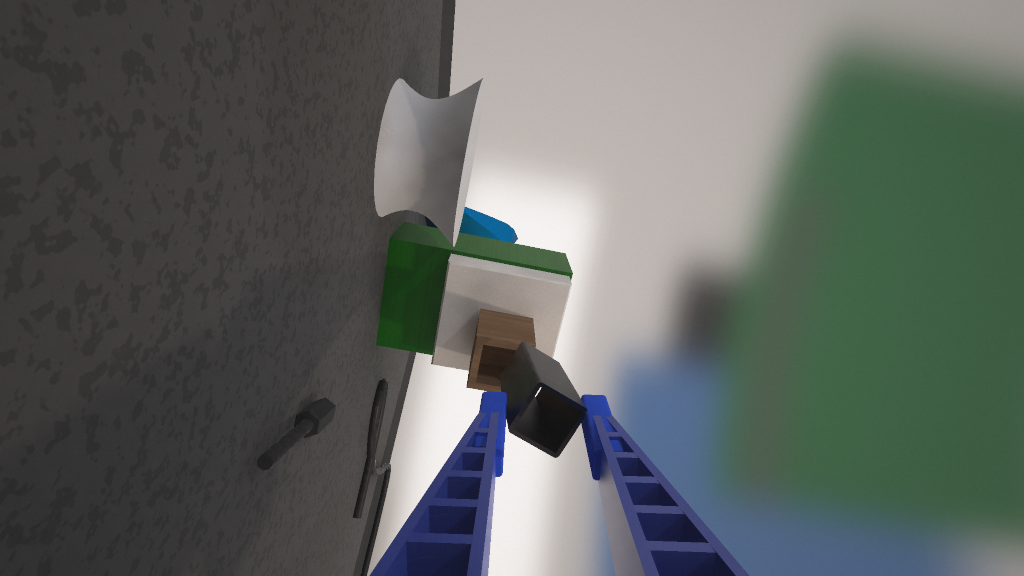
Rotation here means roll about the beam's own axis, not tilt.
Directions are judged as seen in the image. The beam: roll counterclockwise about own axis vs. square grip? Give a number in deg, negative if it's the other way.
-31
